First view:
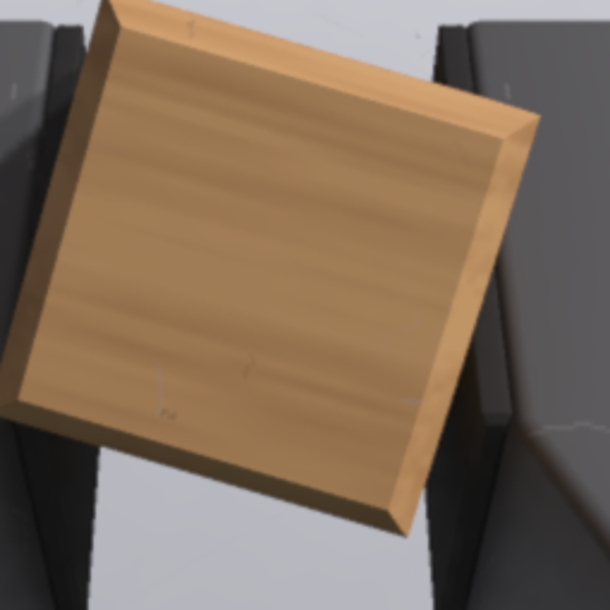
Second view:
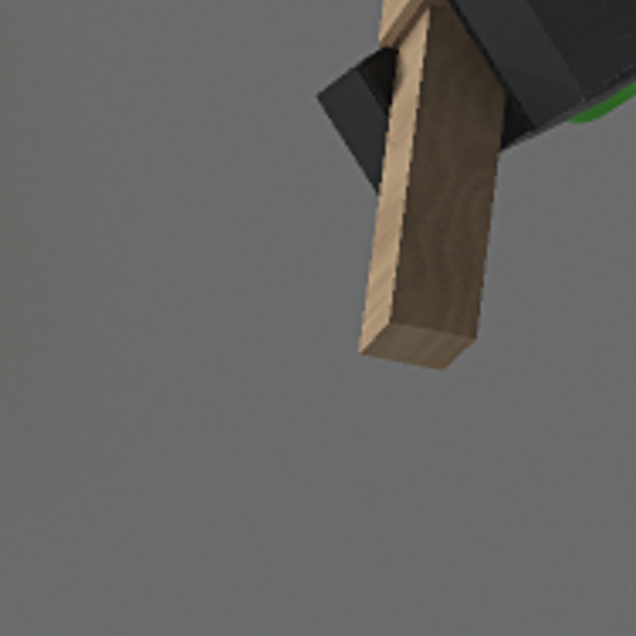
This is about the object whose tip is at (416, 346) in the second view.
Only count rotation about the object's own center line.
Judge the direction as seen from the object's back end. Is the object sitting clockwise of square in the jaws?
yes
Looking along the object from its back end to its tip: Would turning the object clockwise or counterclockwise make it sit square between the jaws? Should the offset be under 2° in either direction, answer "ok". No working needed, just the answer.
counterclockwise
